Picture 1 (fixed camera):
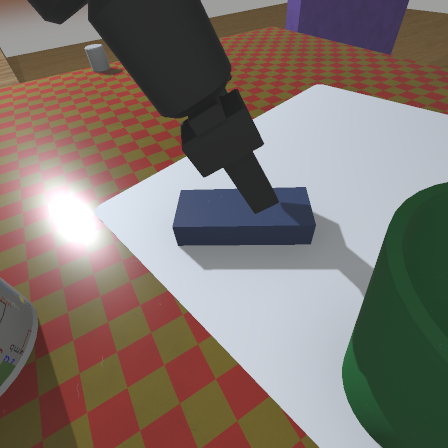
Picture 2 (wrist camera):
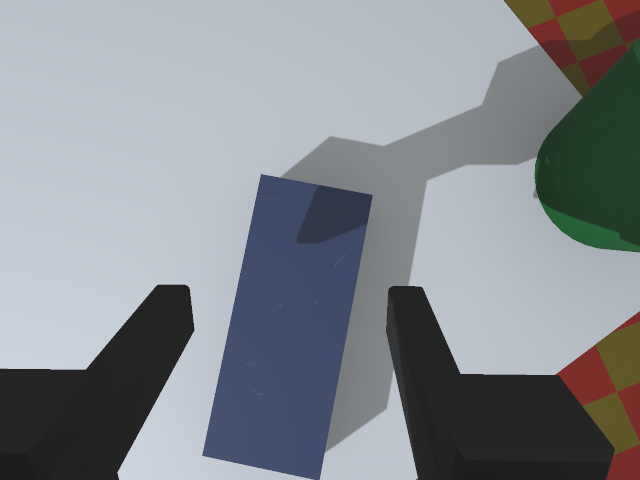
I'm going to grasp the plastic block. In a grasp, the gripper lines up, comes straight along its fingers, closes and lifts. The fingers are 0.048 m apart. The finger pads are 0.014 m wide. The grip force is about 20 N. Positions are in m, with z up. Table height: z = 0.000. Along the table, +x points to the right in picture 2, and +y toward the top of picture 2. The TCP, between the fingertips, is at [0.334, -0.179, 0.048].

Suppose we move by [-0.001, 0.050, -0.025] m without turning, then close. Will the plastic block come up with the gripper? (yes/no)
no
